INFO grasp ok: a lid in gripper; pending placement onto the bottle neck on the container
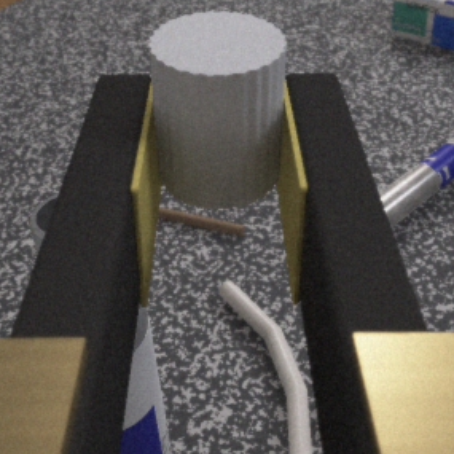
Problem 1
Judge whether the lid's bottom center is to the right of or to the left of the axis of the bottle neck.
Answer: right

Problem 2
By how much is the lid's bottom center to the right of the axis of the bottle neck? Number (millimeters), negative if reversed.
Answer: 26

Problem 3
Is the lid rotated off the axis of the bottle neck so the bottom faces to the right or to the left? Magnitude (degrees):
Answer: 2° left

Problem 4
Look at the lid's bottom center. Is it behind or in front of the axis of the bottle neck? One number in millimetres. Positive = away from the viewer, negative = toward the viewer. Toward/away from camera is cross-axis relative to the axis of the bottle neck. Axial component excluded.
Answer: -8

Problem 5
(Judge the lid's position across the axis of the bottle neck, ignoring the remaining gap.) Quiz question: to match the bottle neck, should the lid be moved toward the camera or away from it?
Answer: Away from it

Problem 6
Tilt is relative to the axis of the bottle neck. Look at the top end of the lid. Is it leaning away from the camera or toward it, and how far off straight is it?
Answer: Toward the camera, 2 degrees

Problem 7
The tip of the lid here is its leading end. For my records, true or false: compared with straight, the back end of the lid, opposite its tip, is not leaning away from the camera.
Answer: True

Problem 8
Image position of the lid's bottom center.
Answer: (219, 169)

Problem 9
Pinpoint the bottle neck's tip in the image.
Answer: (67, 213)

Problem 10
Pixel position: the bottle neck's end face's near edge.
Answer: (67, 238)

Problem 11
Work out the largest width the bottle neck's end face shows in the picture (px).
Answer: 79

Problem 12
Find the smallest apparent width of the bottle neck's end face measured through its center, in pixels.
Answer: 47

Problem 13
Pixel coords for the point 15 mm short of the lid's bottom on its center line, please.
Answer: (218, 91)

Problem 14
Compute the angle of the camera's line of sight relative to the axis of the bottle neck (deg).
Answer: 52

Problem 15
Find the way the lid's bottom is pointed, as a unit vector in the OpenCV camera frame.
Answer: [0.00, 0.82, 0.58]

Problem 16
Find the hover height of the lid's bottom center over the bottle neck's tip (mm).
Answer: 10

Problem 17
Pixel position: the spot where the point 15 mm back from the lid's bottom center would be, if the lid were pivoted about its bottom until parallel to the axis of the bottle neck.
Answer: (213, 90)

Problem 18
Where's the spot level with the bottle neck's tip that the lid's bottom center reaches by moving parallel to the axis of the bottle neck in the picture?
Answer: (222, 217)
